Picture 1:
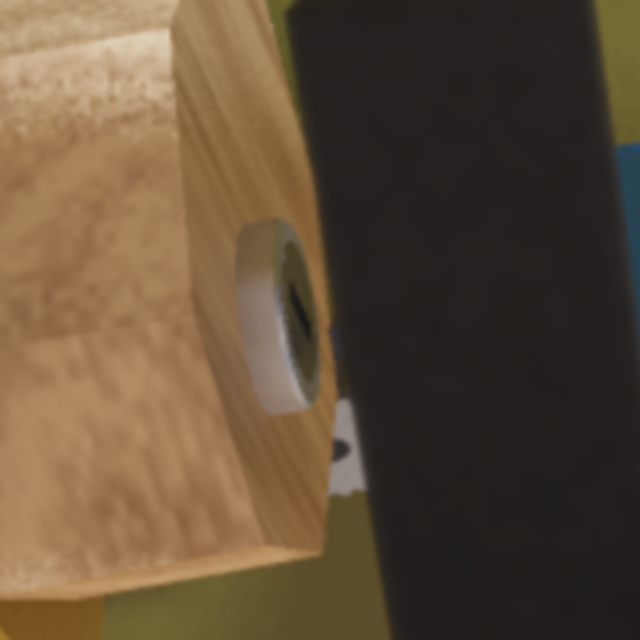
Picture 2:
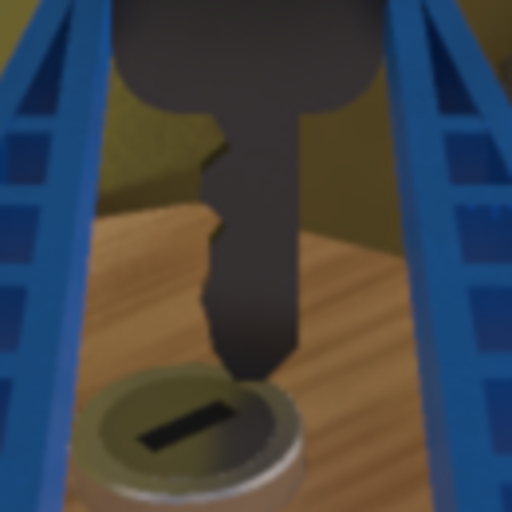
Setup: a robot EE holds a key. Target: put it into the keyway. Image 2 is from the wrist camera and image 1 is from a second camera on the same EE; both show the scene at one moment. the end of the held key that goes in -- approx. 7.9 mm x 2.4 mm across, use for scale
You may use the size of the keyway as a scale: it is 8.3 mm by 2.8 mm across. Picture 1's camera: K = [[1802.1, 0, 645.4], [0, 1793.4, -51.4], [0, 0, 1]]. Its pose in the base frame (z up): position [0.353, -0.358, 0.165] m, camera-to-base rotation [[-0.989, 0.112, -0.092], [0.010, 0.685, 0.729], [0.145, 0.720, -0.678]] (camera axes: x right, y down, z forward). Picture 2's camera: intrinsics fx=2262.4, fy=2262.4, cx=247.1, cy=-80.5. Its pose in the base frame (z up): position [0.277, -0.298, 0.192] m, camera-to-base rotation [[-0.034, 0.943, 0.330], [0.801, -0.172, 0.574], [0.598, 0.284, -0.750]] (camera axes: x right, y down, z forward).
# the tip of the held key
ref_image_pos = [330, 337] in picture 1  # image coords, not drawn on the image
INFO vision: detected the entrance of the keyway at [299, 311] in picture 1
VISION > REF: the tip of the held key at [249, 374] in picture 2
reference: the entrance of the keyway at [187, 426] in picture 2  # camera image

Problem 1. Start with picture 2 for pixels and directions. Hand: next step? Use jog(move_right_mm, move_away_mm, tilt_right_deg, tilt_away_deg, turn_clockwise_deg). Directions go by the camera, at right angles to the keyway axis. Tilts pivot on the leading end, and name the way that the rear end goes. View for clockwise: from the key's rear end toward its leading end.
jog(-5.1, -4.5, -2, -4, -37)
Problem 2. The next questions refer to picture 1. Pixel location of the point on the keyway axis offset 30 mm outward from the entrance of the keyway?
[603, 257]
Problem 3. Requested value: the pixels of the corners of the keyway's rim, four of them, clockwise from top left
[289, 276], [309, 321], [310, 345], [289, 301]
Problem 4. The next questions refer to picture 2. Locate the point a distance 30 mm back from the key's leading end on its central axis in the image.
[247, 26]
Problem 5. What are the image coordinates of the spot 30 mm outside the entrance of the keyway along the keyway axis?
[168, 85]
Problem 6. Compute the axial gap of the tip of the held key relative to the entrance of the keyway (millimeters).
2 mm
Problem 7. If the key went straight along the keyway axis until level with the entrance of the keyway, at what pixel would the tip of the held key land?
[249, 390]
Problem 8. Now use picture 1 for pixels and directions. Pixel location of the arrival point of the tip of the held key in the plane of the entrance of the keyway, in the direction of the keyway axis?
[315, 339]
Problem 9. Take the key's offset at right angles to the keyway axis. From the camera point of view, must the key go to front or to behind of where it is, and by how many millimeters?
To front, 6 mm
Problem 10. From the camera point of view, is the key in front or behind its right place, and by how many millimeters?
Behind, 6 mm
